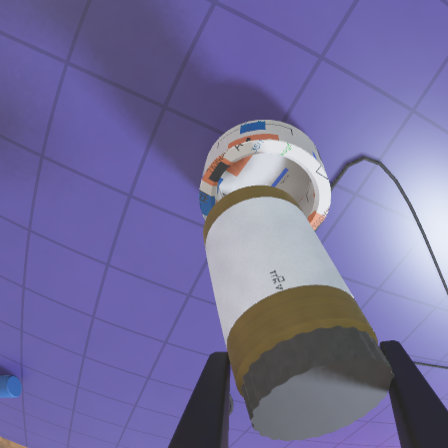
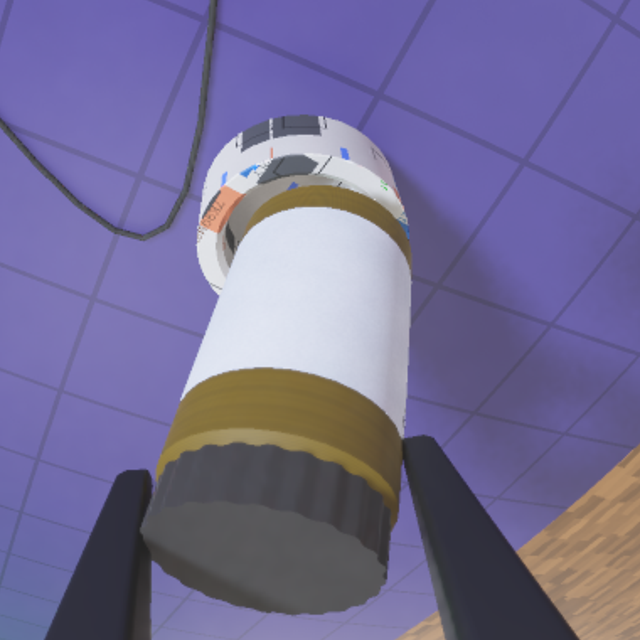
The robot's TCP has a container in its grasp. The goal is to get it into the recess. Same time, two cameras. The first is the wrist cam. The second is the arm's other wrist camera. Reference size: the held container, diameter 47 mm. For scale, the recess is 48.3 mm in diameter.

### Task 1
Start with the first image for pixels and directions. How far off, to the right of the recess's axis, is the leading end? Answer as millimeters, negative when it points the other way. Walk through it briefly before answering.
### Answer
Leading end at (253, 228), recess at (265, 201)
Gap along the axis ≈ 12.3 mm
Pushed straight in, it lands at (253, 213)
Its miss has a component of 12.4 px to the left
Scale that way ≈ 2.08 px/mm
Offset = 12.4 / 2.08 = 6.0 mm
So: -6.0
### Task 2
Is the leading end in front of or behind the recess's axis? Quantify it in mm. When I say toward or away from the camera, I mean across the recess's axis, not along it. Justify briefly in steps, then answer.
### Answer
The first image: leading end at (253, 228), recess at (265, 201)
The second image: leading end at (327, 253), recess at (303, 248)
Let g be the gap along the axis, d the offset away from the first image's camera, and s the offset to the right in the first image
s ≈ -6.0 mm
In the first image it looks 12.1 mm out along the axis: 0.53 g + 0.85 d + 0.02 s = 12.1
In the second image it looks 2.0 mm out along the axis: 0.59 g - 0.81 d - 0.03 s = 2.0
Solving: g = 12.3 mm, d = 6.7 mm
So: behind, 6.7 mm
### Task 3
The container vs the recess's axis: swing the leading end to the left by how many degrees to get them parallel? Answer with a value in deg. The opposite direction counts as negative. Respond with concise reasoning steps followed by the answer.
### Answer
Leading end at (253, 228)
50 mm back along its center line: (282, 303)
If it were straight, that would be at (255, 307)
The difference has a component of 27.7 px to the right
At about 2.75 px/mm, that's 27.7 / 2.75 = 10.1 mm
Its tail end leans asin(10.1 / 50) = 12° that way, so its leading end points to the left
So: -12
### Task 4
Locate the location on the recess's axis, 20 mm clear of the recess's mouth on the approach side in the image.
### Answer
(266, 225)
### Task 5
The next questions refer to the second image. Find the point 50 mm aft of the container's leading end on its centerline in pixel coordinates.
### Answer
(299, 388)
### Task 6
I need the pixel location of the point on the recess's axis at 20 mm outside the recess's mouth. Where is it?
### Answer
(307, 291)
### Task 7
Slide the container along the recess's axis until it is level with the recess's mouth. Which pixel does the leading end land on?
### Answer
(323, 228)
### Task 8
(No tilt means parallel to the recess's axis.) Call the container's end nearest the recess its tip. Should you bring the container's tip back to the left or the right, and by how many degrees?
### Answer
The left, 12°
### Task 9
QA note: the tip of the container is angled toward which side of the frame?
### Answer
Right
